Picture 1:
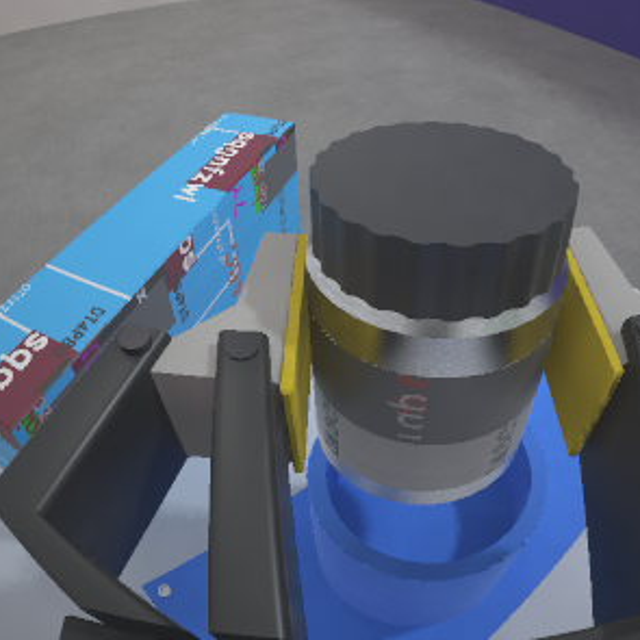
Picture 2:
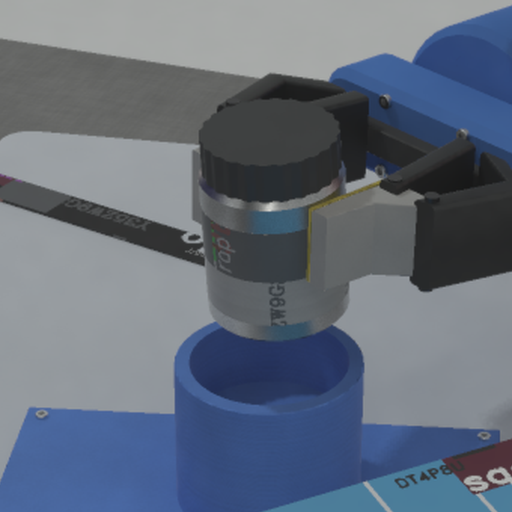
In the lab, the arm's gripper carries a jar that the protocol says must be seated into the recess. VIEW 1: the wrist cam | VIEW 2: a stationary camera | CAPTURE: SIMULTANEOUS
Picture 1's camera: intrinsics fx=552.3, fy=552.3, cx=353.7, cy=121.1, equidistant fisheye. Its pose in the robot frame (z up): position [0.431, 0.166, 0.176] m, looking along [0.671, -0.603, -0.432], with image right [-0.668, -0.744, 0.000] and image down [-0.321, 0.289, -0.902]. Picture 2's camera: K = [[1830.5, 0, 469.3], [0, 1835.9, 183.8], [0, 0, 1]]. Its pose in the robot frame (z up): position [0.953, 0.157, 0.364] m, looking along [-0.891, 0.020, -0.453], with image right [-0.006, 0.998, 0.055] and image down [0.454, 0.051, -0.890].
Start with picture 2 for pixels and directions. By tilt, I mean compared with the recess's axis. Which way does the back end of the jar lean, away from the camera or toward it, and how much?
Toward the camera, 3 degrees.
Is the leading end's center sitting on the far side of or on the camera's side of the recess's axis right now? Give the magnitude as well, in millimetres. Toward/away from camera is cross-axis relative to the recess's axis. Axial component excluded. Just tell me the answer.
camera's side, 3.3 mm
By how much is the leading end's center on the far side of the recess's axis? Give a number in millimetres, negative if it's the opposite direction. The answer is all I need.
-3.3
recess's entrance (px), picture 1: (430, 470)
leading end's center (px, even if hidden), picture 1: (419, 424)
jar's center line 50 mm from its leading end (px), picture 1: (440, 229)
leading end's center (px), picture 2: (279, 305)
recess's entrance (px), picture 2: (269, 360)
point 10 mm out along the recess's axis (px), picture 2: (269, 333)
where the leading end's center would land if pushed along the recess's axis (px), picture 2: (279, 366)
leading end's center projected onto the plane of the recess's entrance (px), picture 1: (411, 471)
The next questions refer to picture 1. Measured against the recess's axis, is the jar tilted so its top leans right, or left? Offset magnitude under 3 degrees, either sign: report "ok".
ok
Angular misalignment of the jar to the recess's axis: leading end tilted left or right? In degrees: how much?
right, 1 degree
